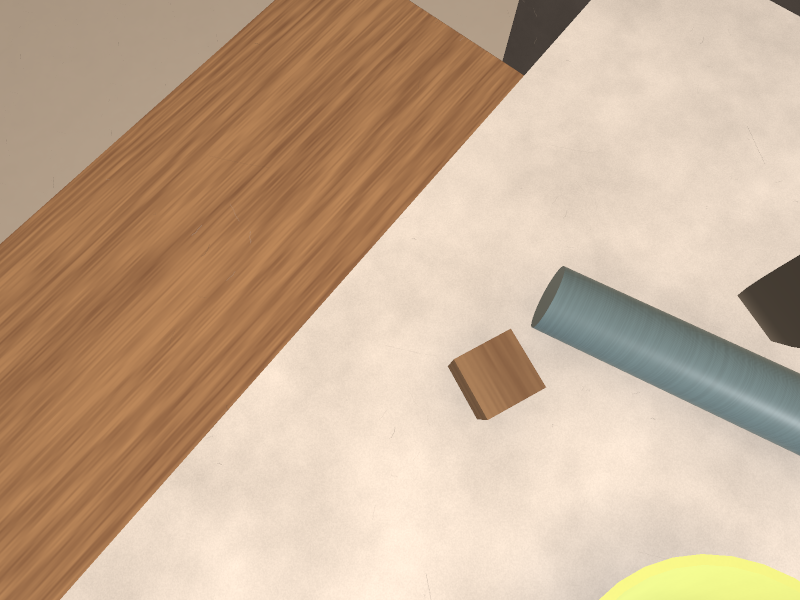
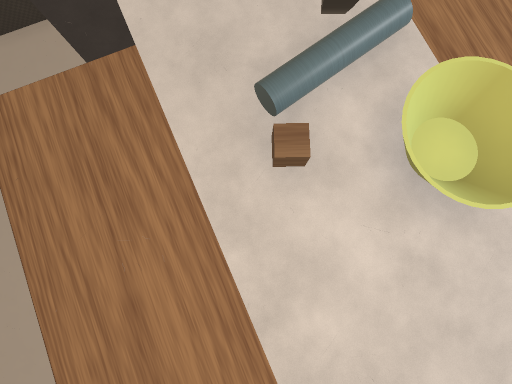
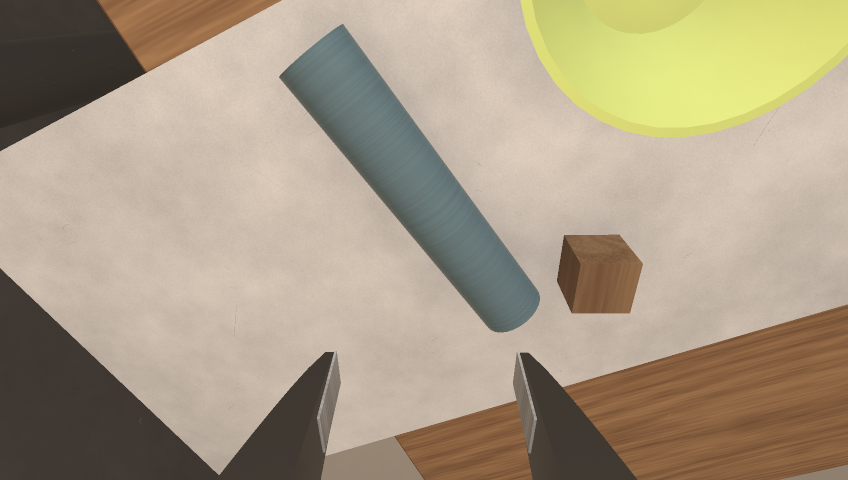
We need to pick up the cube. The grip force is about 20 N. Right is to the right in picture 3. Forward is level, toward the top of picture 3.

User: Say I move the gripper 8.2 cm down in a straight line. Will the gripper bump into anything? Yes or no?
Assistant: Yes
